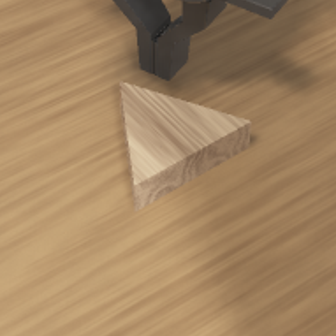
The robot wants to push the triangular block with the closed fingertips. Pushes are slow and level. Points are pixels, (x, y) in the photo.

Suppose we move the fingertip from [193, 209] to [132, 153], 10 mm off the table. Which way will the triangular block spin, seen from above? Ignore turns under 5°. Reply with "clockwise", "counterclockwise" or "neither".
clockwise
